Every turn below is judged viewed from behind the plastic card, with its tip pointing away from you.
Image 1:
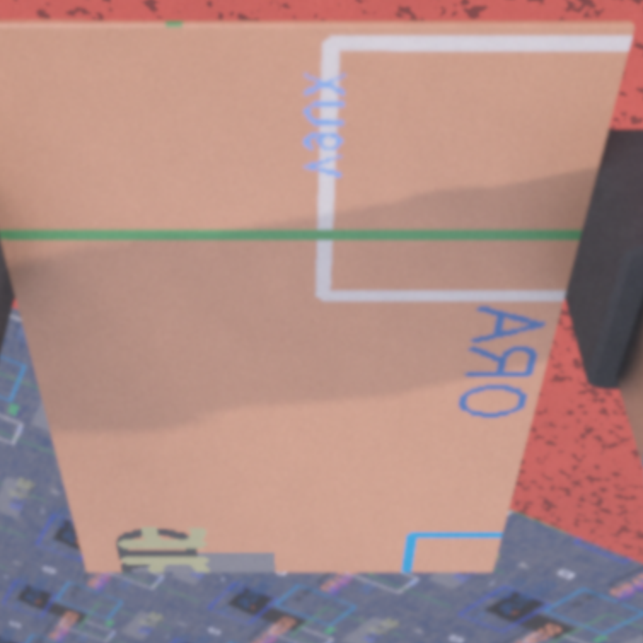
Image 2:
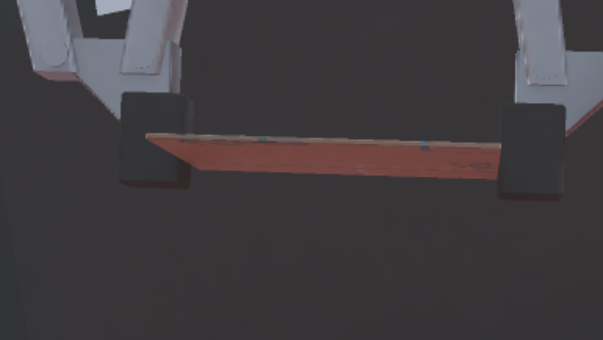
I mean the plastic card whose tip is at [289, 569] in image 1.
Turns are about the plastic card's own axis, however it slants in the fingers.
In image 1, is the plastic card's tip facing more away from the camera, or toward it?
away

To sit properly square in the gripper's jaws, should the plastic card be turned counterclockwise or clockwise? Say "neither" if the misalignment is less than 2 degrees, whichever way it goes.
neither
